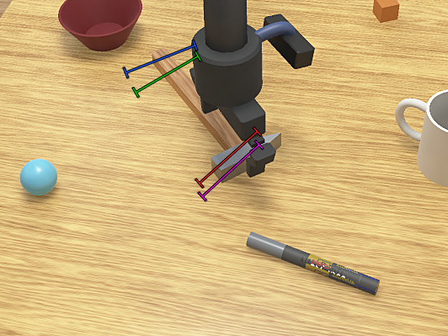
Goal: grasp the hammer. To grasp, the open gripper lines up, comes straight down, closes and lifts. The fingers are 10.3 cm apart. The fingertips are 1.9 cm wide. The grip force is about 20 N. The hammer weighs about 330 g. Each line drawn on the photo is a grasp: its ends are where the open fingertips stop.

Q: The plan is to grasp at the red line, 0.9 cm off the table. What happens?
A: It's held firmly, and lifts cleanly.
